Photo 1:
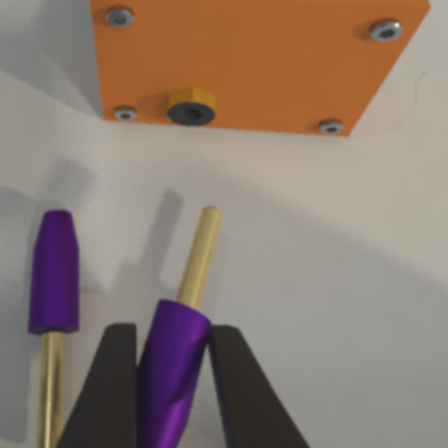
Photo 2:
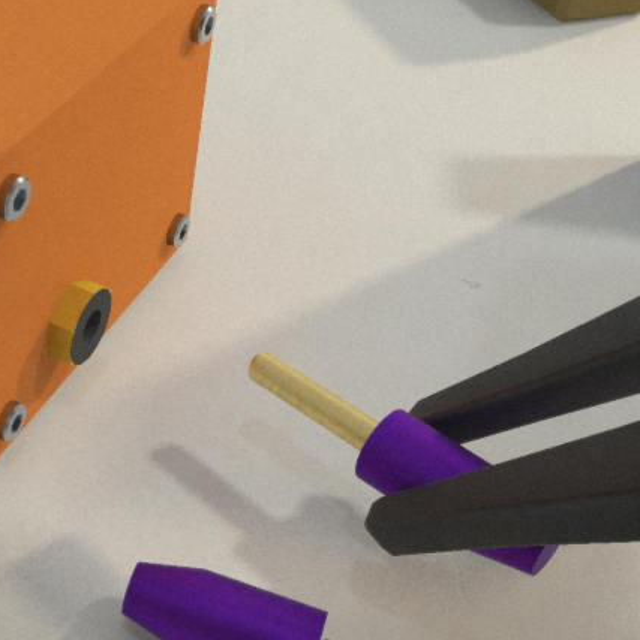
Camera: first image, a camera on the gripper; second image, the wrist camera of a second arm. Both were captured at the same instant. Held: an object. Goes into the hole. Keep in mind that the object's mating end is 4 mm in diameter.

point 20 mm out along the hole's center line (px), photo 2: (237, 387)

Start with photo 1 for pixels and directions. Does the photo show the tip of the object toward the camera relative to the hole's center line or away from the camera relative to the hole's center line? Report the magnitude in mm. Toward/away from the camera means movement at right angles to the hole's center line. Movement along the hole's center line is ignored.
0.5 mm toward

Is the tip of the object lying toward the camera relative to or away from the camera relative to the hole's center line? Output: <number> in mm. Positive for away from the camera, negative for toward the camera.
-0.5
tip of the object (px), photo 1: (213, 209)
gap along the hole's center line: 20.4 mm
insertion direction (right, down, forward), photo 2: [-0.84, -0.35, 0.41]

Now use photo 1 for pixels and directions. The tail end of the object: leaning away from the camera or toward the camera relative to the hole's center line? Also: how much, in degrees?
3 degrees toward

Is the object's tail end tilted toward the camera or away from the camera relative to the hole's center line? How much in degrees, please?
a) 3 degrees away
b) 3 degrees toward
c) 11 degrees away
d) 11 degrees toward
b
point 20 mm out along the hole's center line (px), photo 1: (190, 207)
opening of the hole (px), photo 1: (190, 114)
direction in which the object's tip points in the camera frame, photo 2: [-0.66, -0.46, 0.60]
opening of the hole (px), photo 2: (91, 326)
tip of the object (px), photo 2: (255, 363)
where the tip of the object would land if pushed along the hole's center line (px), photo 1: (210, 113)

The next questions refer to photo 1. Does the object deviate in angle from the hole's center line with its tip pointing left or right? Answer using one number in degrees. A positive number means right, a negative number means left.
16

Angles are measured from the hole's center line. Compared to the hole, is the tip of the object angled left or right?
Right.
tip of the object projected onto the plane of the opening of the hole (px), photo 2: (107, 303)

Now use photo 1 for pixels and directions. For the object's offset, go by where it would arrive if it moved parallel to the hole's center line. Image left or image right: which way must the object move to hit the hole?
Image left

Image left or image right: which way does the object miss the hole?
Image right

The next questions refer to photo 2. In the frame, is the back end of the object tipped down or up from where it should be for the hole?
down
